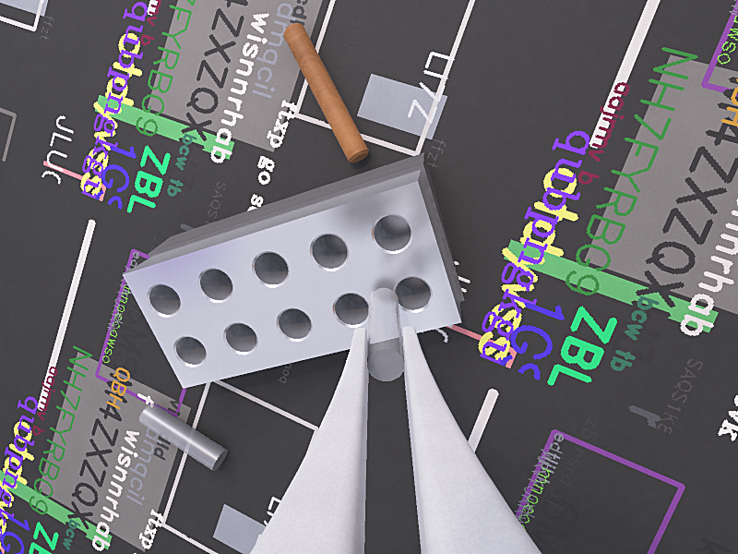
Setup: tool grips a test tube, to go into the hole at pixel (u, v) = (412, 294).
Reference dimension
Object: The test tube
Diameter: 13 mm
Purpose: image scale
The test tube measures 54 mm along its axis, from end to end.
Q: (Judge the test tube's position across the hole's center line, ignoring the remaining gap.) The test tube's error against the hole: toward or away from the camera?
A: Away
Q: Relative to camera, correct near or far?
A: Near
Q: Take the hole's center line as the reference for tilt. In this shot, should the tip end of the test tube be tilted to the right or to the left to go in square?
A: It should be tilted to the right.
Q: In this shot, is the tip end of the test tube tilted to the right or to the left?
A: It's tilted to the left.
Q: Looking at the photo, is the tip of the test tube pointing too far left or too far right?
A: It's pointing too far left.
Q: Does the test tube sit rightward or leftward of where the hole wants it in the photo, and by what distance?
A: Leftward, 12.3 mm
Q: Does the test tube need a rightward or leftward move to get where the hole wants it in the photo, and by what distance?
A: Rightward, 12.3 mm
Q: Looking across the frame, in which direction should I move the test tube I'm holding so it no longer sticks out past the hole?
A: To the right.
